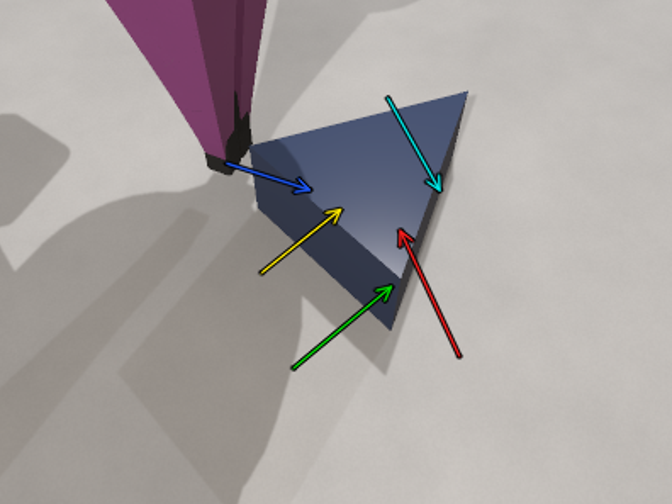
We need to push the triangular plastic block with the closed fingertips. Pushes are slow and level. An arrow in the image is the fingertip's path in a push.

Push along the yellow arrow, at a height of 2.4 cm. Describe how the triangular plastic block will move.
It slides along with almost no turn.
